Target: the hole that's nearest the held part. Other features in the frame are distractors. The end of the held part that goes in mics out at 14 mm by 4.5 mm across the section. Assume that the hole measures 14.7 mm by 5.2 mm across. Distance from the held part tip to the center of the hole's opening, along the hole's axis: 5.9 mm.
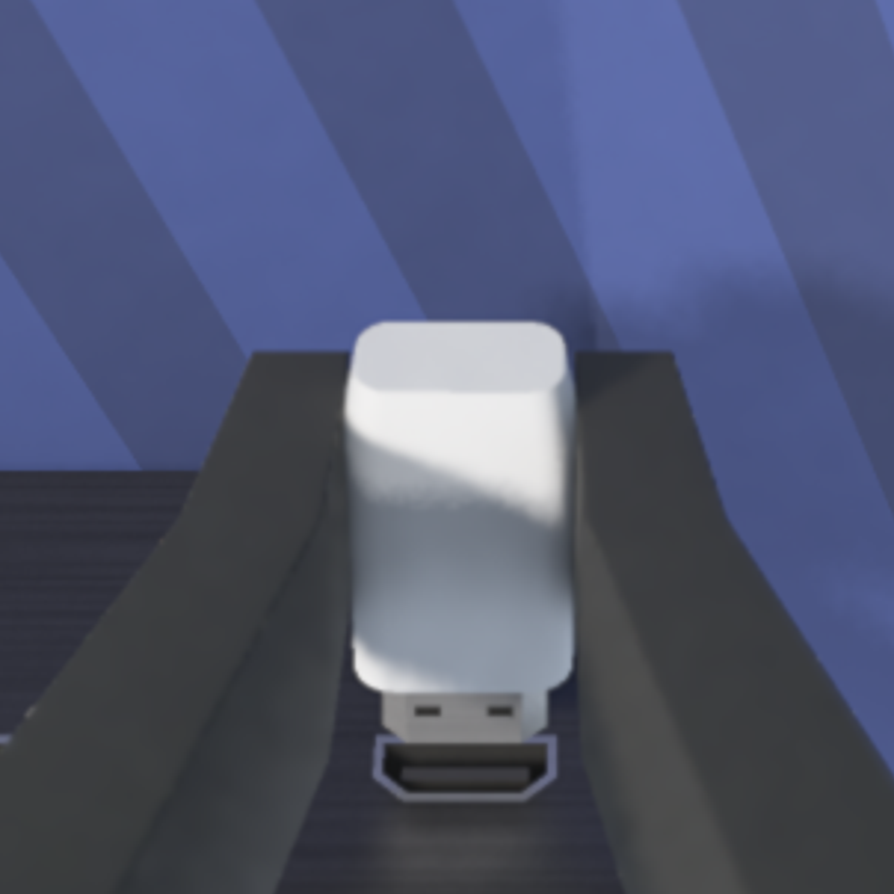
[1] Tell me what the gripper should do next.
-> It's lined up and straight, so slide it straight in.

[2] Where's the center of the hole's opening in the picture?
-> (465, 768)

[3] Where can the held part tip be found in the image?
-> (465, 723)

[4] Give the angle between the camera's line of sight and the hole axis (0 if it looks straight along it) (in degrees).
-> 38

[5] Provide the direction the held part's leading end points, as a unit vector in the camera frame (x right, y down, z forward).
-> [0.00, 0.87, 0.50]

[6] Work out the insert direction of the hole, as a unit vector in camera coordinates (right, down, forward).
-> [0.00, 0.87, 0.50]

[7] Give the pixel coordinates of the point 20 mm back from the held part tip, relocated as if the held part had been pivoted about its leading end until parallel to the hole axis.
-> (461, 559)

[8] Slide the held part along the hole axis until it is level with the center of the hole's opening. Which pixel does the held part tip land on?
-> (465, 768)
